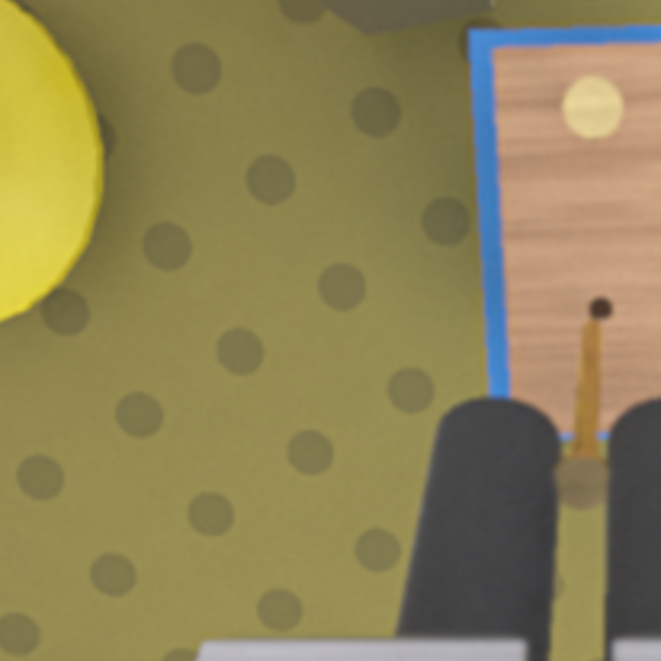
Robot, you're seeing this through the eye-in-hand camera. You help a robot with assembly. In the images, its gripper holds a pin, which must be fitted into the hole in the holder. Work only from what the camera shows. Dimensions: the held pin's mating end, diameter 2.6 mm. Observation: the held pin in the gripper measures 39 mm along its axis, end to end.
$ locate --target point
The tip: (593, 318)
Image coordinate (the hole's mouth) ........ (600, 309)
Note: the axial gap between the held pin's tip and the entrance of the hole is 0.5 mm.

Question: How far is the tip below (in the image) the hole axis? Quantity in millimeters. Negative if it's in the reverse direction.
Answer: 1.1
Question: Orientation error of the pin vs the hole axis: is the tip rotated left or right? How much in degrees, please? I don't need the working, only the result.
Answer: right, 1.3°
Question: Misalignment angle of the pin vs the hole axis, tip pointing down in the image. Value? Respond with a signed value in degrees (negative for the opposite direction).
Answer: -15.8
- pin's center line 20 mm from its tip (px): (588, 389)
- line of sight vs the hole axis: 6.2°
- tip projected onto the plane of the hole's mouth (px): (593, 318)
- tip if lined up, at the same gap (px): (600, 309)
